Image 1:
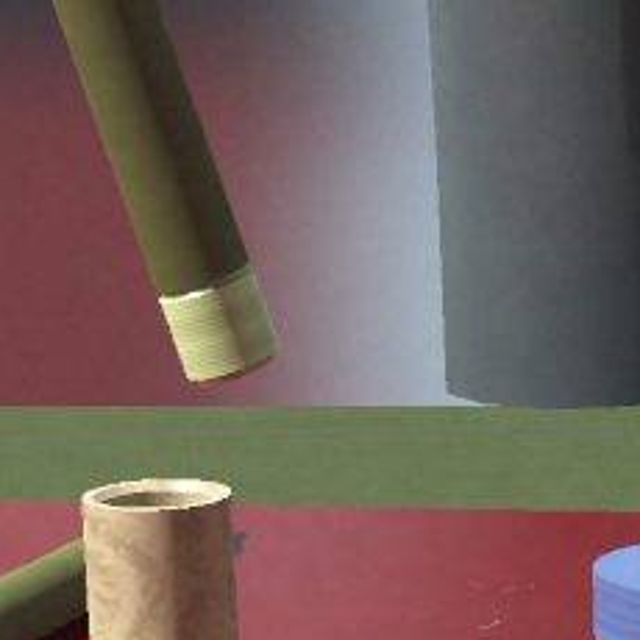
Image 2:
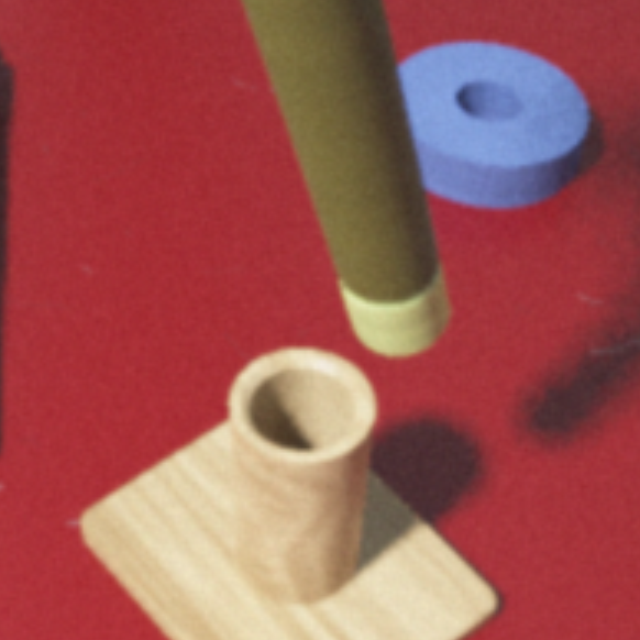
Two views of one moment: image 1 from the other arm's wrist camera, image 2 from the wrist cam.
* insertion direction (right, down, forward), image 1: [0.07, 0.99, 0.15]
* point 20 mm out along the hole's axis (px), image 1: (147,321)
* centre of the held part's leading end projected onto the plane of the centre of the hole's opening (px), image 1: (242,499)
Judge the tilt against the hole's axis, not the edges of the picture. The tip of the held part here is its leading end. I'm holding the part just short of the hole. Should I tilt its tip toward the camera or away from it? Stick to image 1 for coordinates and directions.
Toward the camera.
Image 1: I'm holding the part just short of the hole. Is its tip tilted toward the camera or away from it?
Away from the camera.
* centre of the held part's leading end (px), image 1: (236,370)
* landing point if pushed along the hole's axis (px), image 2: (392,400)
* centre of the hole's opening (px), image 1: (156,494)
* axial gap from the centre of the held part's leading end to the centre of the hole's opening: 1.46 cm
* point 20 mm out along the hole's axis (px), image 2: (306,287)
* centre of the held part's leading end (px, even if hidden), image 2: (402,317)
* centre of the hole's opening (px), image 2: (302,403)
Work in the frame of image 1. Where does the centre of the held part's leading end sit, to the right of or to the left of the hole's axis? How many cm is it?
right, 0.96 cm
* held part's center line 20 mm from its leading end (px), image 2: (374,212)
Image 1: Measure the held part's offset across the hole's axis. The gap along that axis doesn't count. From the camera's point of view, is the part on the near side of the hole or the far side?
The near side.
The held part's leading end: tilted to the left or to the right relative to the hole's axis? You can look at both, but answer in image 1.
right
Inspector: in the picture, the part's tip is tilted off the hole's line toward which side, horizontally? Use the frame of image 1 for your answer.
Right
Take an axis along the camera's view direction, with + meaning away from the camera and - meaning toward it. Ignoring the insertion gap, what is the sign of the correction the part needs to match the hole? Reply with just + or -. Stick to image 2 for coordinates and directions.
-
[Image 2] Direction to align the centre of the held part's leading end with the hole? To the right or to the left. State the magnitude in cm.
left, 1.05 cm
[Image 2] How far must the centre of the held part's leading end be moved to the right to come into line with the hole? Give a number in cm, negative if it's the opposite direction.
-1.05
